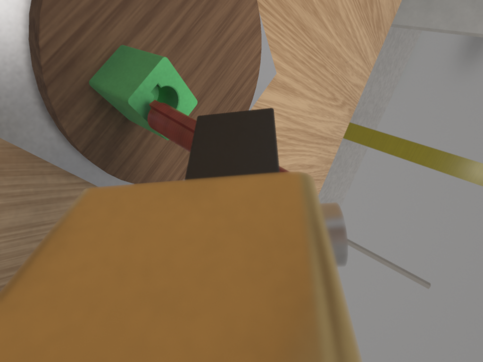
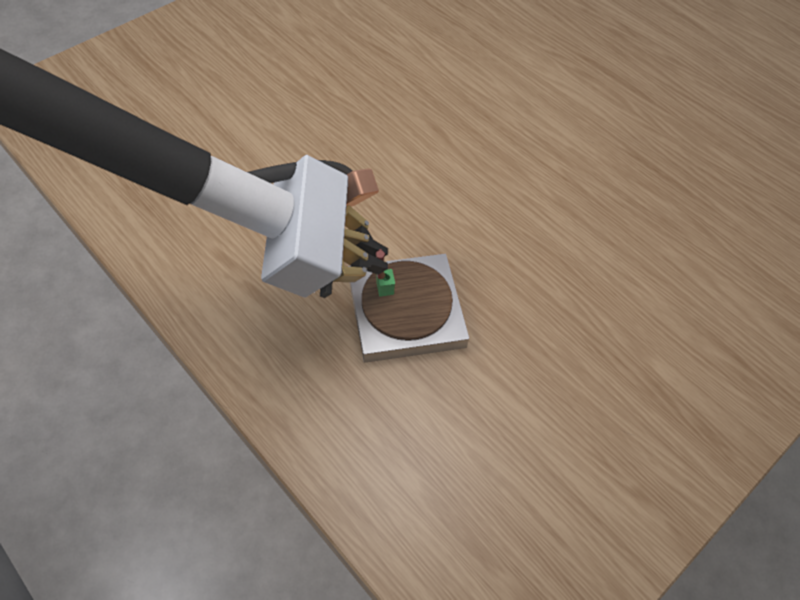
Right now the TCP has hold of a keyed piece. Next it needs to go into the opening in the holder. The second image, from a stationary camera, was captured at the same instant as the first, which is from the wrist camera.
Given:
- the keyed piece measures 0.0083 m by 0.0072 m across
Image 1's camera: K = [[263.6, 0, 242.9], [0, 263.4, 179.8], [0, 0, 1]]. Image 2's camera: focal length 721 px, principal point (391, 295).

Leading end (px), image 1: (159, 116)
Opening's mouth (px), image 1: (166, 102)
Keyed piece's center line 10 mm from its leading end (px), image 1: (186, 132)
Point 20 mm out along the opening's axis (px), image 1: (223, 125)
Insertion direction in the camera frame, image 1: [-0.77, -0.41, 0.49]
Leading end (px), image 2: (380, 276)
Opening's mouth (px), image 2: (385, 277)
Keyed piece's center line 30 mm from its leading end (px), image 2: (380, 259)
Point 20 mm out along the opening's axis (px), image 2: (386, 264)
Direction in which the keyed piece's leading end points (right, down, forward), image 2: [0.00, 0.47, 0.88]
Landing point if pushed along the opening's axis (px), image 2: (380, 277)
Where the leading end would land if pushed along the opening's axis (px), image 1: (154, 114)

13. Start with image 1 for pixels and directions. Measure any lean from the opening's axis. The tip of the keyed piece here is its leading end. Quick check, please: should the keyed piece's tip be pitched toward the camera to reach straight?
No

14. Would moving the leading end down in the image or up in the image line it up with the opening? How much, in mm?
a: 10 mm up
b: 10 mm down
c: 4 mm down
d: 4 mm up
d

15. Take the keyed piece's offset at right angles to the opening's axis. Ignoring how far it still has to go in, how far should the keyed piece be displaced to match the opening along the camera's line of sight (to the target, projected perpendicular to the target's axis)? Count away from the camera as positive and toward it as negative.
+2 mm

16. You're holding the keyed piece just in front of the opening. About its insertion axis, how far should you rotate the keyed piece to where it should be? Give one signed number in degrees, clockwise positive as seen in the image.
-12°

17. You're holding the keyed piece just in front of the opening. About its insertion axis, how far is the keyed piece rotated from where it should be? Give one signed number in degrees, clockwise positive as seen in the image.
+12°

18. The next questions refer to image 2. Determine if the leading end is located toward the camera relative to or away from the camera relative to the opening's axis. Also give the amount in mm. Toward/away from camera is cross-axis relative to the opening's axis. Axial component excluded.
0 mm
